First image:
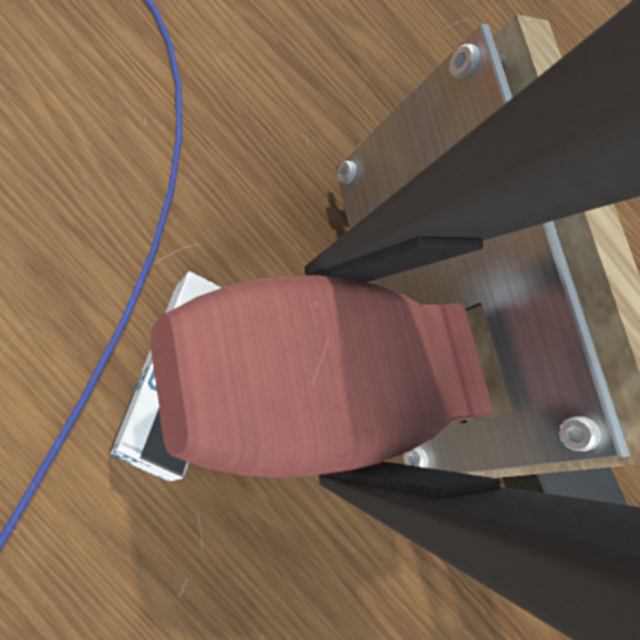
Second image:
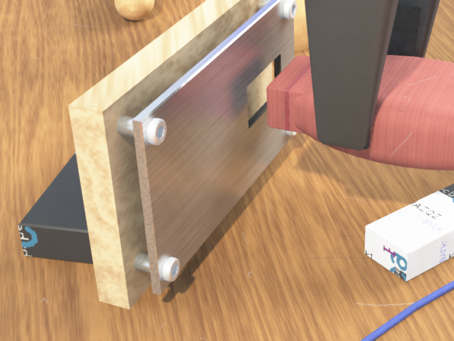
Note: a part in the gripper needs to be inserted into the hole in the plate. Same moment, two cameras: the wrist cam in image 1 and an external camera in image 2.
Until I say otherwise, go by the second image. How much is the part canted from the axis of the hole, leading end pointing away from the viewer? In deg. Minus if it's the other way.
0
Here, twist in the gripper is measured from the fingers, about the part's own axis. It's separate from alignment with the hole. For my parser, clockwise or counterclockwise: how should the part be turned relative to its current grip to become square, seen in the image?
clockwise
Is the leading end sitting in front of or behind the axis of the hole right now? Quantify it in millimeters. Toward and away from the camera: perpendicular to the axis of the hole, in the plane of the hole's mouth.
0 mm
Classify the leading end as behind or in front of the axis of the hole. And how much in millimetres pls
0 mm
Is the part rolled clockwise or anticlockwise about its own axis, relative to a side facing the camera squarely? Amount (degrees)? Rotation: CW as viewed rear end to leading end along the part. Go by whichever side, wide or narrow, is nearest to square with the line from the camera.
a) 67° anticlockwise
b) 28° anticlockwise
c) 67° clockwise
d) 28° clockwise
b
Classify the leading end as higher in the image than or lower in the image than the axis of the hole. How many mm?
1 mm higher
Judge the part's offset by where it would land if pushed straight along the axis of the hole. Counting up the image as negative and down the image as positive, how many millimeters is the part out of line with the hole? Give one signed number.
-1 mm
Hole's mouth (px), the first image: (470, 364)
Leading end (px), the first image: (454, 365)
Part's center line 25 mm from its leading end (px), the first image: (370, 371)
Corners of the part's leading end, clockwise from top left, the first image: (420, 325), (464, 306), (493, 411), (445, 421)
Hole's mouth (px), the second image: (265, 90)
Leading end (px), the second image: (282, 89)
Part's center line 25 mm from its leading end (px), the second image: (355, 101)
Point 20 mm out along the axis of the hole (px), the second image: (322, 99)
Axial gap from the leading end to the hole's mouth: 6 mm
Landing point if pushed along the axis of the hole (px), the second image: (265, 87)
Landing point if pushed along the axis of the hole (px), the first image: (474, 364)
